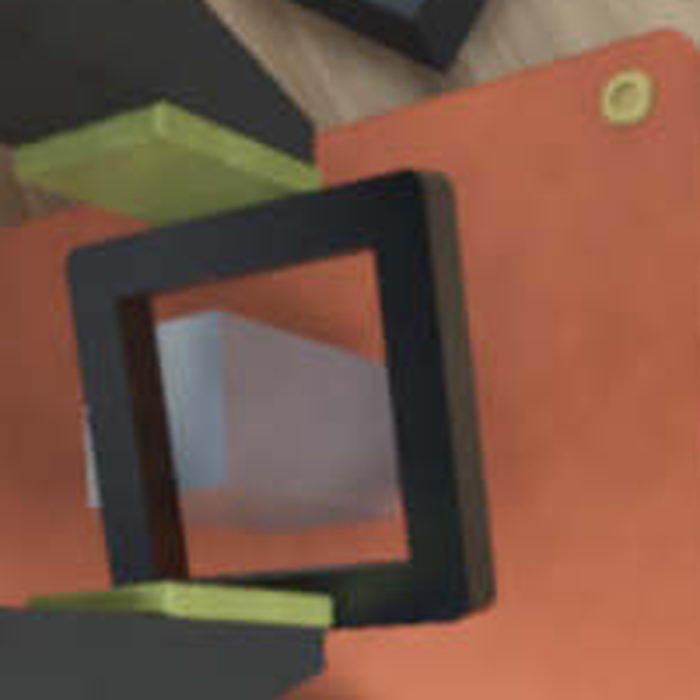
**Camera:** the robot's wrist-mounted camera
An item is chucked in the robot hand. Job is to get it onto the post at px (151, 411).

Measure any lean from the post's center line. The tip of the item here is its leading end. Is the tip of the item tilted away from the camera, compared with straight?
Yes

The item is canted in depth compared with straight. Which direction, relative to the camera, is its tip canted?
Away from the camera

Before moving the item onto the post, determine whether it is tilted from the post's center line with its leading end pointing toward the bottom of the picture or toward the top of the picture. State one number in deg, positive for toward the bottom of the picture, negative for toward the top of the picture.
-11.1

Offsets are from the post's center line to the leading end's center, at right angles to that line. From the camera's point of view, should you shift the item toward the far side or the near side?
The far side

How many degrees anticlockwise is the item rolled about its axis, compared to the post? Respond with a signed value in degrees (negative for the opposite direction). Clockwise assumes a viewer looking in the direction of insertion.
-2.2

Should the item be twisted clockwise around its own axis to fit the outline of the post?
no
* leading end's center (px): (290,421)
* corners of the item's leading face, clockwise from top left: (99,249), (453,166), (501,611), (154,634)
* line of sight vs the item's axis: 30.9°
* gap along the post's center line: 3 mm
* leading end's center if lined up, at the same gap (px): (128,406)
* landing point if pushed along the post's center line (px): (312,427)
